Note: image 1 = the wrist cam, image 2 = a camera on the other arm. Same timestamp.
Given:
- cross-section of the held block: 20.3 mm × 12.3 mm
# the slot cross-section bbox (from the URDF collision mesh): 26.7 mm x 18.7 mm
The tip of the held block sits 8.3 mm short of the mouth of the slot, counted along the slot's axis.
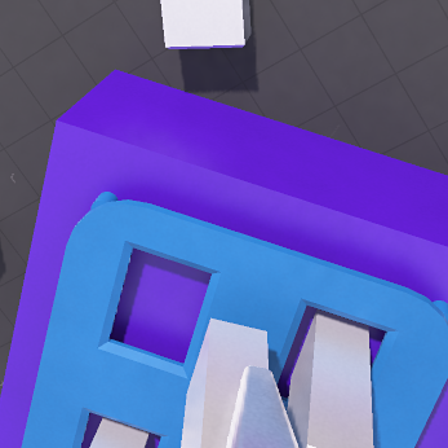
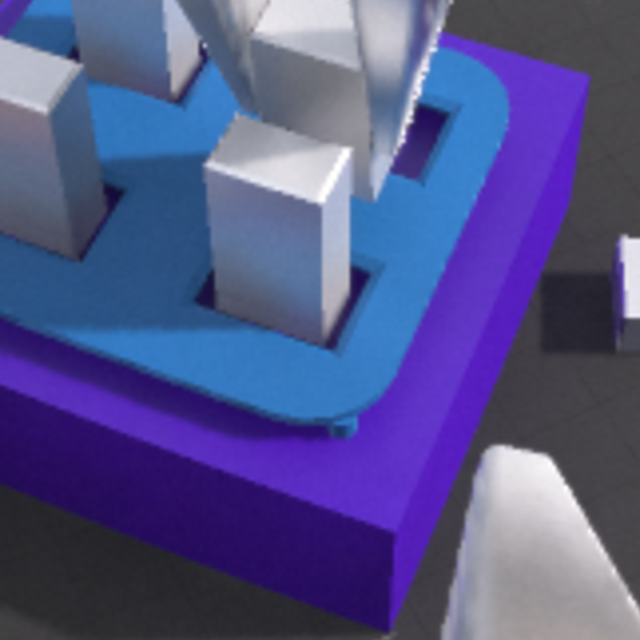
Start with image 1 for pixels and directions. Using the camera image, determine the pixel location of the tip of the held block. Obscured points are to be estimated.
(226, 359)

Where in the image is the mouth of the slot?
(157, 311)

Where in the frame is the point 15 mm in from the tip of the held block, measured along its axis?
(224, 413)

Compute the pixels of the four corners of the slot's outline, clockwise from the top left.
(131, 250), (211, 276), (181, 369), (106, 344)

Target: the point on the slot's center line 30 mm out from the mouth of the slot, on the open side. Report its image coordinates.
(115, 407)

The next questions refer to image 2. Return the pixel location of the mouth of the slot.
(368, 121)

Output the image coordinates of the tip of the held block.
(333, 161)

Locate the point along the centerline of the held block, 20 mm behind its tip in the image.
(328, 98)

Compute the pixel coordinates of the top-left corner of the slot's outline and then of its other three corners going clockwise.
(322, 68), (451, 108), (417, 177), (284, 135)

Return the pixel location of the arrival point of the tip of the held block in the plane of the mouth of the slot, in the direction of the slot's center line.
(333, 190)

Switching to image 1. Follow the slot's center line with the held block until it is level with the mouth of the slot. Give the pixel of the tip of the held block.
(232, 335)

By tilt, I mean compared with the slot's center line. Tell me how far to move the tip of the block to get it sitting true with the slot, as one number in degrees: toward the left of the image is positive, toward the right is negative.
-8.1°

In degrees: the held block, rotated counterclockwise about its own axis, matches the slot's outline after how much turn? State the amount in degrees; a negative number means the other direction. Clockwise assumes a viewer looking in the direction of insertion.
0.0

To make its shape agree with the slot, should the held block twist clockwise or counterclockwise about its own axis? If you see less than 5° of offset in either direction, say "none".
none

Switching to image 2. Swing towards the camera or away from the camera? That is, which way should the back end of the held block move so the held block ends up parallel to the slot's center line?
away

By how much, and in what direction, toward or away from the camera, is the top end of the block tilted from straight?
7.7° toward the camera
